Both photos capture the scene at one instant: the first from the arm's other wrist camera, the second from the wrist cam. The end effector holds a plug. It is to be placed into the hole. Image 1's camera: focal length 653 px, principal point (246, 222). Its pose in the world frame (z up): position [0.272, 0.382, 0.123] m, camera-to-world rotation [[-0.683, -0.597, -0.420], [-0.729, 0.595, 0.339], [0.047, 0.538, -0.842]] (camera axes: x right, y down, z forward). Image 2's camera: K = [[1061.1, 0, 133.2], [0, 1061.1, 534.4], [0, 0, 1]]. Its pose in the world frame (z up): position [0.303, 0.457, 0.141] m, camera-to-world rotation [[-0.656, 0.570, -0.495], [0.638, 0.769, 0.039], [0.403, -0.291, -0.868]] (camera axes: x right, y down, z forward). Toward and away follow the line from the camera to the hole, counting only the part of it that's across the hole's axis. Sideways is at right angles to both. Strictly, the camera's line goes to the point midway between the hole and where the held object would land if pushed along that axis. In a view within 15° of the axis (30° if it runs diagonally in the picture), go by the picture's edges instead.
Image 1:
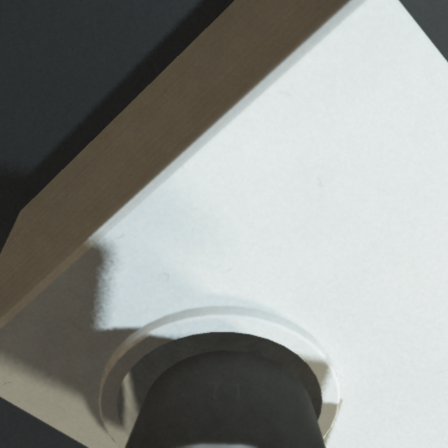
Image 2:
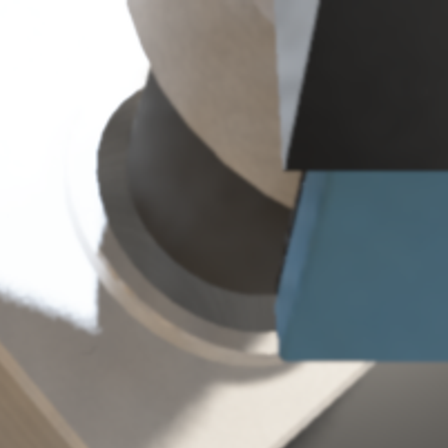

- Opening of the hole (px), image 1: (220, 408)
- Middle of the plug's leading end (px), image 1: (228, 419)
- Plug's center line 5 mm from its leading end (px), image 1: (227, 443)
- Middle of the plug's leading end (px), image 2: (240, 185)
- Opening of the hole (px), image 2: (228, 202)
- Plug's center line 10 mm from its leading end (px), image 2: (277, 133)
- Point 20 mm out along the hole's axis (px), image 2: (325, 89)
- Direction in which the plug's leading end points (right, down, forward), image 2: [-0.30, 0.25, 0.92]
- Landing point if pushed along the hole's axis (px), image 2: (232, 195)
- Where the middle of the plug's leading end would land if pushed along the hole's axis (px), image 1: (227, 410)
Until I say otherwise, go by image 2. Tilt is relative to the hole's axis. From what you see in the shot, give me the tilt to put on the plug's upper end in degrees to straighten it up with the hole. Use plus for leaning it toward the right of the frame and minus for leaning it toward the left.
3°
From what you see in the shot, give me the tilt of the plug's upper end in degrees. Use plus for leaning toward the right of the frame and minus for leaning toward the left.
-3°
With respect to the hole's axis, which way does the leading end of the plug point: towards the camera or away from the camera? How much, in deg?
6 degrees away
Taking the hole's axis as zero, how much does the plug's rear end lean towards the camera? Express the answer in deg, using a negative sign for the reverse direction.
6
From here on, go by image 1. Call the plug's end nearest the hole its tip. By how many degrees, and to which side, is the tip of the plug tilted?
3° to the right
